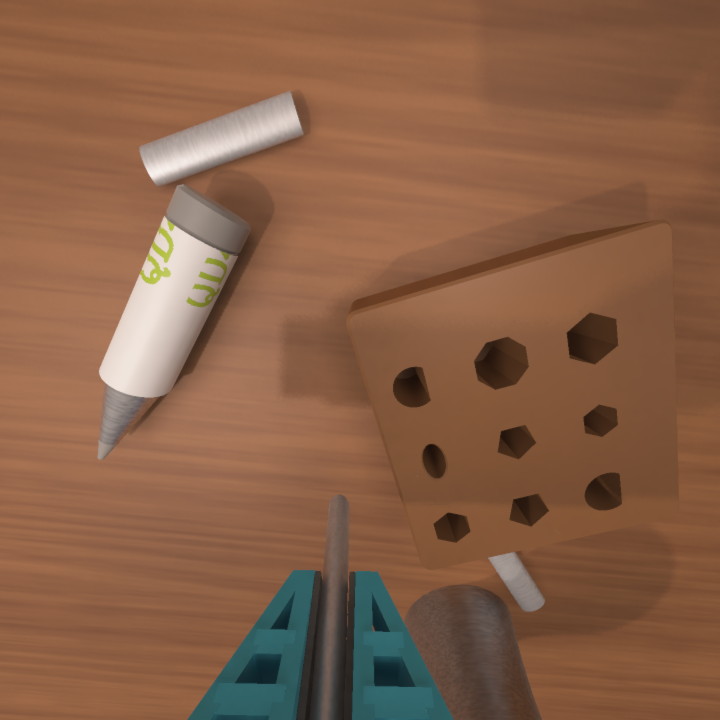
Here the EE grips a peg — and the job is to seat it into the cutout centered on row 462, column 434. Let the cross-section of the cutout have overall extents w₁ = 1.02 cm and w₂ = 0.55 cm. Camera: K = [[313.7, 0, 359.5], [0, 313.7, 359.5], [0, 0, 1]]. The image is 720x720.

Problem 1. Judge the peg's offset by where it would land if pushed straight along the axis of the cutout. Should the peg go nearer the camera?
Yes
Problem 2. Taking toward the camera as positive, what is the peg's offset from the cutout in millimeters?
-9.3 mm
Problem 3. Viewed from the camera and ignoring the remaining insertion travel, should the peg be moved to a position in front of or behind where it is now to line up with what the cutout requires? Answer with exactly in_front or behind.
in_front
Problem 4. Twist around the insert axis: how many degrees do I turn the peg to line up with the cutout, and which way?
17°, counterclockwise
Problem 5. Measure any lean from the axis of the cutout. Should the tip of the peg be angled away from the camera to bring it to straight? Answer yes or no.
yes
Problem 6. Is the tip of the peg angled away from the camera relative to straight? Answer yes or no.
no
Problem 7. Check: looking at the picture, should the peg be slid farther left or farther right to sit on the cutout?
Farther right
